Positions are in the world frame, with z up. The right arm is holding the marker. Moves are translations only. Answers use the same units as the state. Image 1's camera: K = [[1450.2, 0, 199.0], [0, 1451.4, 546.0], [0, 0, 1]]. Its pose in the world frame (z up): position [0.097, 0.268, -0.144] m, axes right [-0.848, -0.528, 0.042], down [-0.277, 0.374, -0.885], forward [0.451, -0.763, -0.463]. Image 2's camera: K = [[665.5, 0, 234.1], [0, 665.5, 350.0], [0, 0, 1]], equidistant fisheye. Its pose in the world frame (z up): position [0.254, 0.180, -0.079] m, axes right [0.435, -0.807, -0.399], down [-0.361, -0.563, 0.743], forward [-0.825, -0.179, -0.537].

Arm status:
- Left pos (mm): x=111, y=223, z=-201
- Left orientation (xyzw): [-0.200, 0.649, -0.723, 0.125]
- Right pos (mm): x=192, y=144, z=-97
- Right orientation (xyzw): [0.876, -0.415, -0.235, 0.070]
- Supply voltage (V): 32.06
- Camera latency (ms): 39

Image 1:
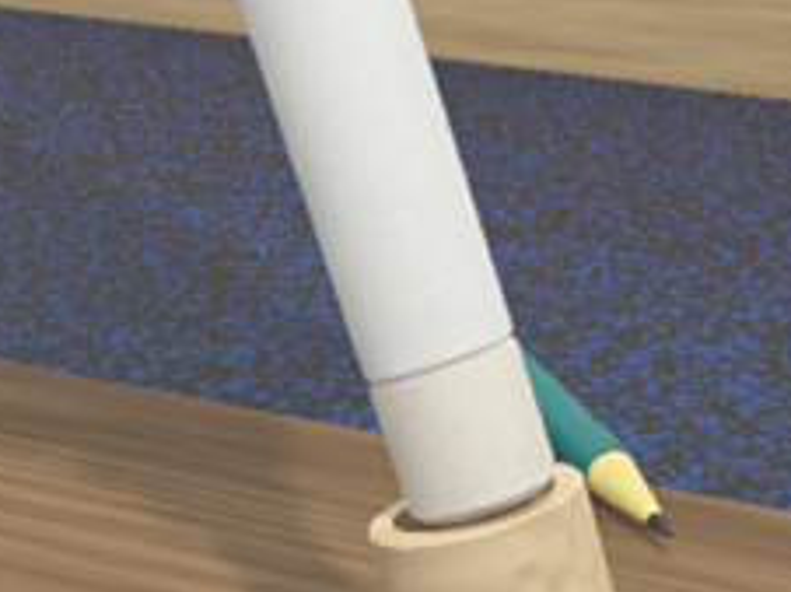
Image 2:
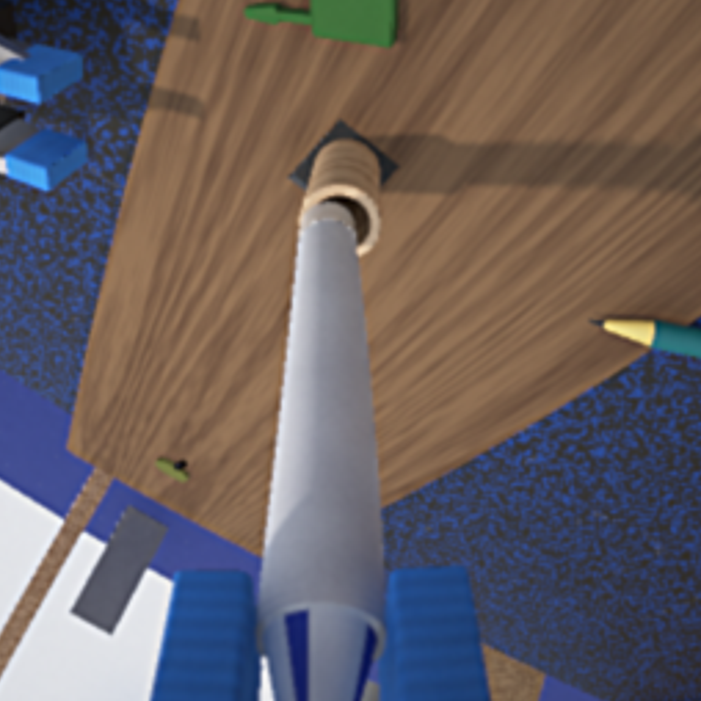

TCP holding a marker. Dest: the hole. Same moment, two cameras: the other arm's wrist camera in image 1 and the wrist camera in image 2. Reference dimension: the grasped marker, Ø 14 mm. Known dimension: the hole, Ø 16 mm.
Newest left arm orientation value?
[-0.200, 0.649, -0.723, 0.125]
